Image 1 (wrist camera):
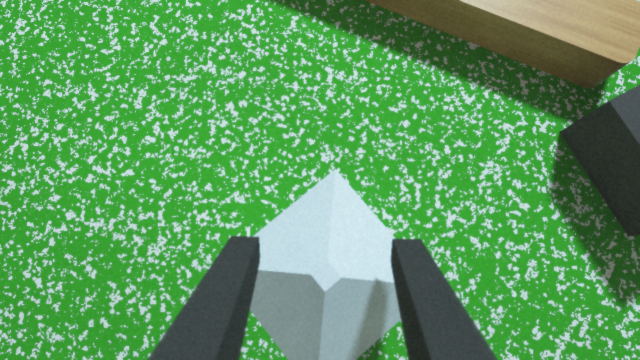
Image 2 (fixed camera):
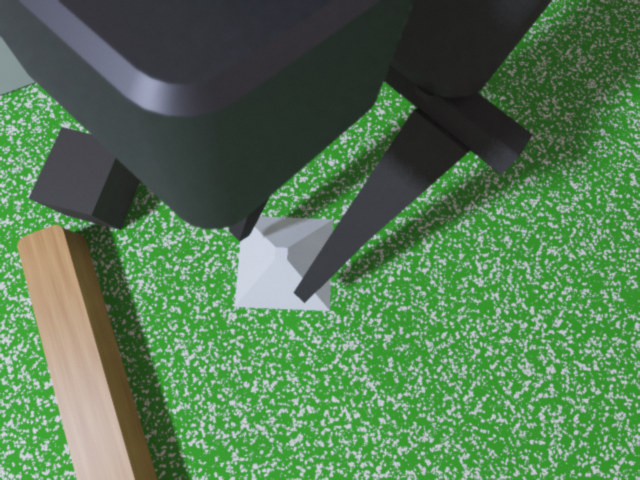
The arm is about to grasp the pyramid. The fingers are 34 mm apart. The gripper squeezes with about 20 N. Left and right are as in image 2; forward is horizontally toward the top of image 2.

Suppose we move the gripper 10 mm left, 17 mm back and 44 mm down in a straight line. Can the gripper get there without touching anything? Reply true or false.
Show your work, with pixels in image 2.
Path of the gripper's tip: [270, 264] to [261, 306]
Height above the table: 25 mm to -19 mm
After 19 mm, a finger hits the pyramid at [248, 254].
Answer: false
